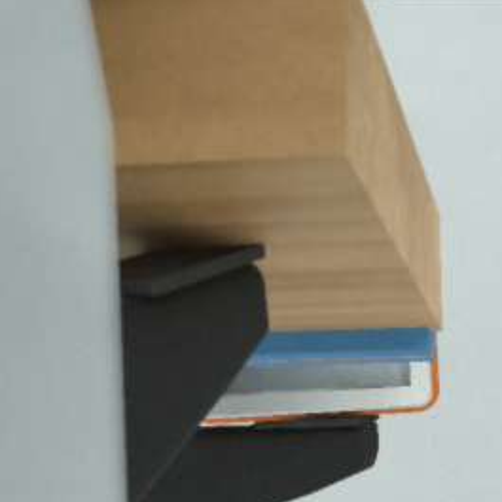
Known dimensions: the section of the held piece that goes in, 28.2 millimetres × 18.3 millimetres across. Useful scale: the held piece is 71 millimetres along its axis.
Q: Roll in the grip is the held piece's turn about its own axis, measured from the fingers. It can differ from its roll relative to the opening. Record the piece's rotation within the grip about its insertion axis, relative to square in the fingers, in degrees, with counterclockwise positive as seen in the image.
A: -3°
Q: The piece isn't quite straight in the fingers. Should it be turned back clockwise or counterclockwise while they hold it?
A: It should be turned back counterclockwise, 3 degrees.
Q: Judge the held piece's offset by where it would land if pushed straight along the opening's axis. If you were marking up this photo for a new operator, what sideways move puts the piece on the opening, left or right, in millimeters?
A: Left, 3 mm
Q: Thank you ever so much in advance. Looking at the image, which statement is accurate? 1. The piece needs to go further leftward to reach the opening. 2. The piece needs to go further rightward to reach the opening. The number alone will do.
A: 1
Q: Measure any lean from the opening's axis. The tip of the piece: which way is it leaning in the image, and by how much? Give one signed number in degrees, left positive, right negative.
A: -8°
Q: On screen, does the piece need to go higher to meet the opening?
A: No
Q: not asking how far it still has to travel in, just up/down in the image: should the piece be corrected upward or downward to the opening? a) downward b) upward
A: a
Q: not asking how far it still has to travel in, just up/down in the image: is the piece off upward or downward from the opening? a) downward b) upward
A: b
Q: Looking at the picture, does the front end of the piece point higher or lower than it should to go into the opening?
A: lower
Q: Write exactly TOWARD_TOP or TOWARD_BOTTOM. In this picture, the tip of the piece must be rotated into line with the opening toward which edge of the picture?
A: TOWARD_TOP
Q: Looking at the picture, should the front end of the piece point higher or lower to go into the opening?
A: higher
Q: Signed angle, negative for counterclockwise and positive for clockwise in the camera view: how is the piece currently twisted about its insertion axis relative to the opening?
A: 2°
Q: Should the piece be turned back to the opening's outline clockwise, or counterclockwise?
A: counterclockwise
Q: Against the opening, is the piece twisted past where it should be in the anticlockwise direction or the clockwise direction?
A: clockwise
